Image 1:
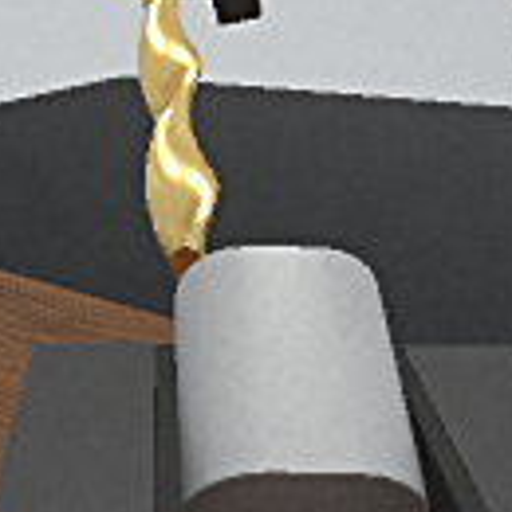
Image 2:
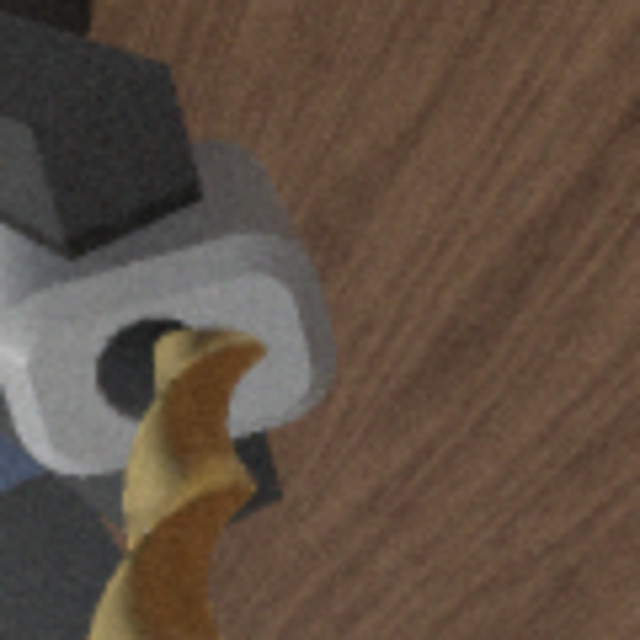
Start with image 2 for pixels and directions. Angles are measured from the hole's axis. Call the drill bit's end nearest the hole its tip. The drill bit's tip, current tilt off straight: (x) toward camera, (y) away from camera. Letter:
y
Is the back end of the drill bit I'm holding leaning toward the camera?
Yes.
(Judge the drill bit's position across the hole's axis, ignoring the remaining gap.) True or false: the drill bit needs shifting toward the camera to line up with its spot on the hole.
False
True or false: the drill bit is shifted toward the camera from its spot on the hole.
True
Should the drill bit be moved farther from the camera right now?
Yes
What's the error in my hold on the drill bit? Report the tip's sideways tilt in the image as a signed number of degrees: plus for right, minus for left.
11°
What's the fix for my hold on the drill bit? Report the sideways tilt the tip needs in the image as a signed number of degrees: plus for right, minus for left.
-11°
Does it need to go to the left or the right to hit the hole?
left
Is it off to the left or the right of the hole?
right
